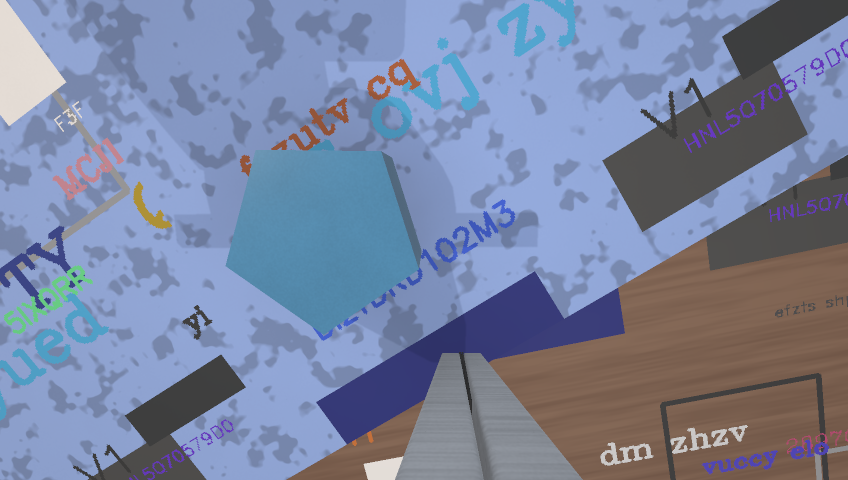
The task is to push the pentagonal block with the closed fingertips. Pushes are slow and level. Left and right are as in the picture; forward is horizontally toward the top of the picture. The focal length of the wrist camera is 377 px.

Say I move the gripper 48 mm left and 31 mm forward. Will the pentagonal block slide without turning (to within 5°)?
No.

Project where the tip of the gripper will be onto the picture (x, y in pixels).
(324, 286)

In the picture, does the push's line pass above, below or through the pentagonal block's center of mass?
Below it

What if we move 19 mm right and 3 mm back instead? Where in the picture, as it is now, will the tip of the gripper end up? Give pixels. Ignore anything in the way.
(513, 381)

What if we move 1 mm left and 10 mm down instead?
(455, 359)

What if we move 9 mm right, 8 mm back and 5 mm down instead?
(482, 386)
